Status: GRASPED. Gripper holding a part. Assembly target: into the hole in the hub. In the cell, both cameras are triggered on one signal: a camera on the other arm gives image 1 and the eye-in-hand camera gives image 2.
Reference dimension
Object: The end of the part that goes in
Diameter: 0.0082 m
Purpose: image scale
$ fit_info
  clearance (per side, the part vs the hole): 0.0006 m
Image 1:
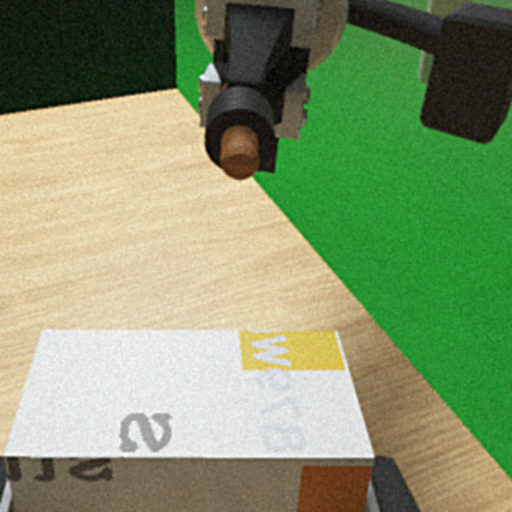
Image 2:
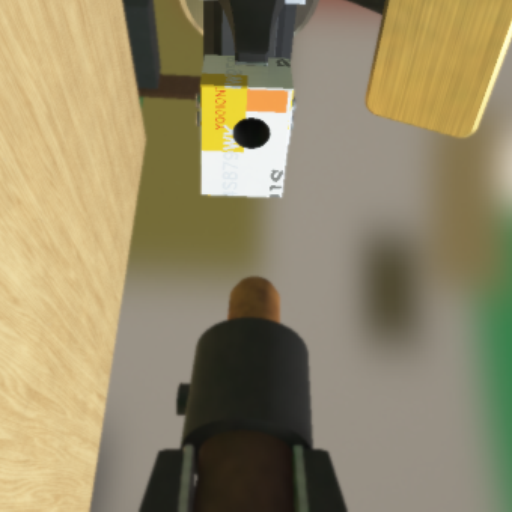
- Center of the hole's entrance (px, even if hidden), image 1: (222, 384)
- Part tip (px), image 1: (239, 167)
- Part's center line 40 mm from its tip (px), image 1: (239, 99)
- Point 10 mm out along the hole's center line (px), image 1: (219, 324)
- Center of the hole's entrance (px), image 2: (251, 133)
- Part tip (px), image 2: (255, 290)
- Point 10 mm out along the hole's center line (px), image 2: (251, 157)
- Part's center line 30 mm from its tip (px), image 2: (245, 484)
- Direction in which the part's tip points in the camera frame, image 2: [0.05, -0.54, 0.84]
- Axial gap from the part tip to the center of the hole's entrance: 53 mm
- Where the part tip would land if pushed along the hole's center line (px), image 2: (253, 113)
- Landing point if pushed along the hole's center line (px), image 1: (271, 383)
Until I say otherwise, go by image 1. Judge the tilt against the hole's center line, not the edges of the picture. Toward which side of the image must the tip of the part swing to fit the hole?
Right
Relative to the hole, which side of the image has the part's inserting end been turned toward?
Left
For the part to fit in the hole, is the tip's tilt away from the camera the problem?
No
